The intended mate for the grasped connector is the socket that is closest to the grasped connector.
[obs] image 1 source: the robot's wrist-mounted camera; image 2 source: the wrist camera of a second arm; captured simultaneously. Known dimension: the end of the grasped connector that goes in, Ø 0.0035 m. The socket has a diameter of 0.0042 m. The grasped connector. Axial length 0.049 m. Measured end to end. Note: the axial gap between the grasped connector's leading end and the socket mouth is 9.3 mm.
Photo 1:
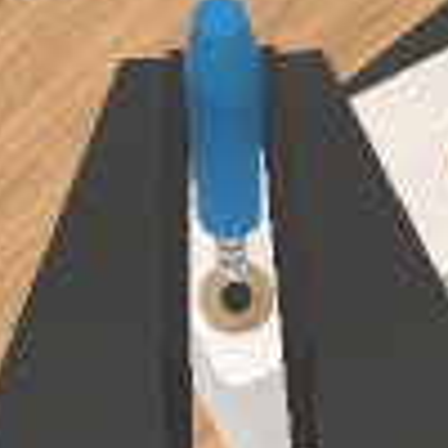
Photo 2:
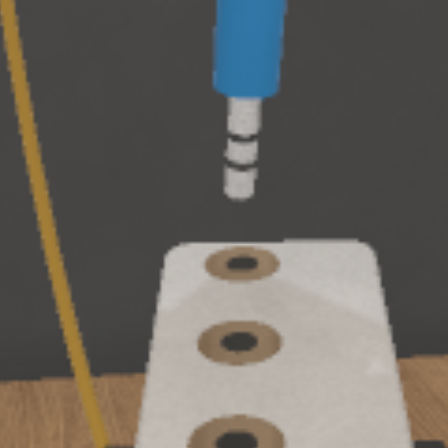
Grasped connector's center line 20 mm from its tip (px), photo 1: [228, 181]
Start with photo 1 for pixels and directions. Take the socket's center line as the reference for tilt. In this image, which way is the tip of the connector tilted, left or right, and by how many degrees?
Left, 4 degrees
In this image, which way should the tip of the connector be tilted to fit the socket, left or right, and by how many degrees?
Right, 4 degrees
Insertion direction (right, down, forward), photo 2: [0.01, 0.83, 0.55]
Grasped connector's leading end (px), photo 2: [239, 195]
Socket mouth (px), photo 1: [236, 297]
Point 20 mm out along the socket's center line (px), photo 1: [225, 236]
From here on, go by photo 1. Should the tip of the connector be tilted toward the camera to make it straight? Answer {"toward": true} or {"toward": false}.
{"toward": false}
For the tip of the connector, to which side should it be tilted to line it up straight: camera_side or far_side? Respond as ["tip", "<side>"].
["tip", "far_side"]
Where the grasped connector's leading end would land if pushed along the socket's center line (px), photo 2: [241, 264]
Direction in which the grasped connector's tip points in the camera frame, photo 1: [0.04, 0.65, 0.75]
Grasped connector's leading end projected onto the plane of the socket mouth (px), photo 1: [237, 297]
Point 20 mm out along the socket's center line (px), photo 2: [236, 108]
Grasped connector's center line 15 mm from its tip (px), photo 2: [246, 76]
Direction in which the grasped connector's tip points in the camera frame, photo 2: [-0.08, 0.78, 0.63]
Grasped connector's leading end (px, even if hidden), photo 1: [232, 270]
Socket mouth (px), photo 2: [241, 263]
